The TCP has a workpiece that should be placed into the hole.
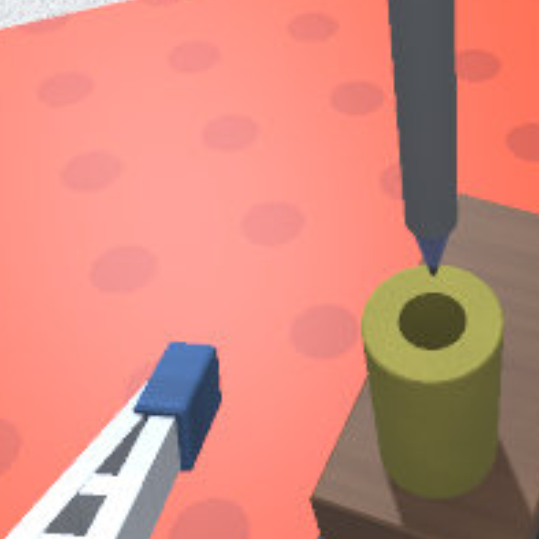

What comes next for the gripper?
It's lined up and straight, so guide it straight in.
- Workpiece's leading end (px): (433, 274)
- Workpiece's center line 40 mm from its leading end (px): (424, 81)
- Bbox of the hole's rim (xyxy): [398, 292, 466, 349]
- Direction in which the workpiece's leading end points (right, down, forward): [0.01, 0.62, 0.78]
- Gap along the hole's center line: 12 mm
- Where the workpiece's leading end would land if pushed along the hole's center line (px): (435, 317)
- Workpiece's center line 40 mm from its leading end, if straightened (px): (425, 81)
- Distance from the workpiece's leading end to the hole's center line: 1 mm
